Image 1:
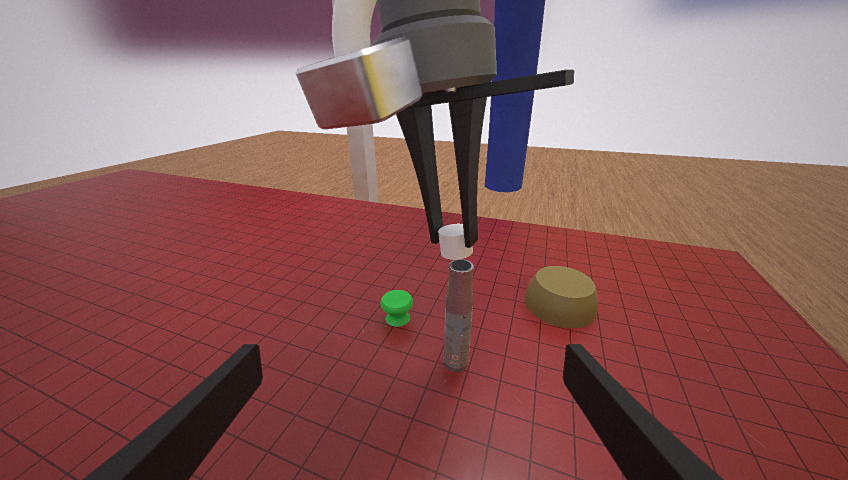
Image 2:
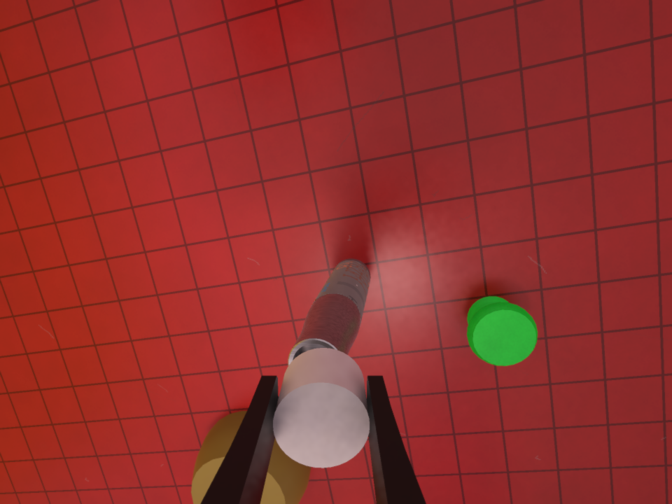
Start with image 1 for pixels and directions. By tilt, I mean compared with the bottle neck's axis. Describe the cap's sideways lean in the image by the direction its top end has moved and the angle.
Left, 8.0°

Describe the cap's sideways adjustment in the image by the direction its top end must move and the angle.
Right, 8.0°

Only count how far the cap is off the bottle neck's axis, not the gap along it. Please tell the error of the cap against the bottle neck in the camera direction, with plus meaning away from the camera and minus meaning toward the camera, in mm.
+2 mm

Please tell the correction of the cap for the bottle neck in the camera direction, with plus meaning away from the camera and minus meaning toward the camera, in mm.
-2 mm

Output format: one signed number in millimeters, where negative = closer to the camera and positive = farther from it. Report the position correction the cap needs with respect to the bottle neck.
-2

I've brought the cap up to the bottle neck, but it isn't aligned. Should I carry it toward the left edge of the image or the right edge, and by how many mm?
The right edge, 3 mm

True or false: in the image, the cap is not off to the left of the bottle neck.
False

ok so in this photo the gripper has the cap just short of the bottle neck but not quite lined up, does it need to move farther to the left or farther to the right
farther to the right

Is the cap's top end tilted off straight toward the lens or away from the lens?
Away from the lens, 3.5 degrees.
